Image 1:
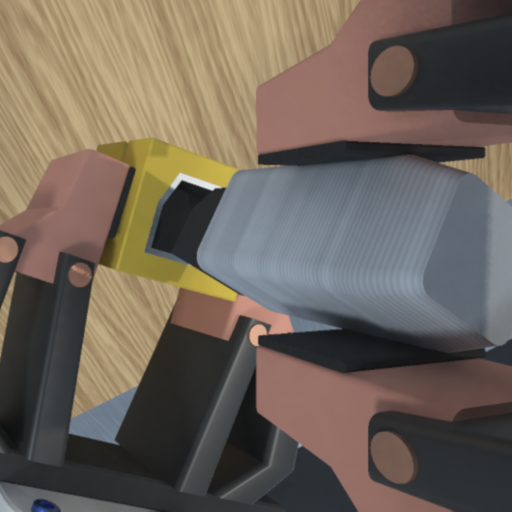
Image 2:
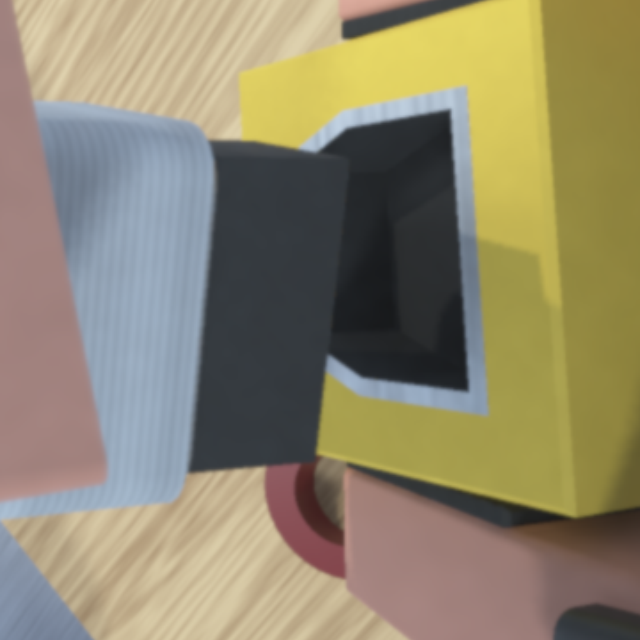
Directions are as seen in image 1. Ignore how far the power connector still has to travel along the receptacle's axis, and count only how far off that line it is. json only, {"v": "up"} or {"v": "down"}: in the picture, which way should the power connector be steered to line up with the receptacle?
{"v": "up"}

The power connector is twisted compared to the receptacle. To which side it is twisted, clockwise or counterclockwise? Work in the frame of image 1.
Clockwise

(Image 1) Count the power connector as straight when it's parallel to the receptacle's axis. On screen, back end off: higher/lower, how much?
Higher, 3°

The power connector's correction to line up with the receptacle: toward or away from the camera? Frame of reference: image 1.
Away

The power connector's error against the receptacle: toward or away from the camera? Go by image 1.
Toward

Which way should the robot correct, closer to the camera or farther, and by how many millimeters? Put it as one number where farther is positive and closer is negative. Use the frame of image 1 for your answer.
+2 mm
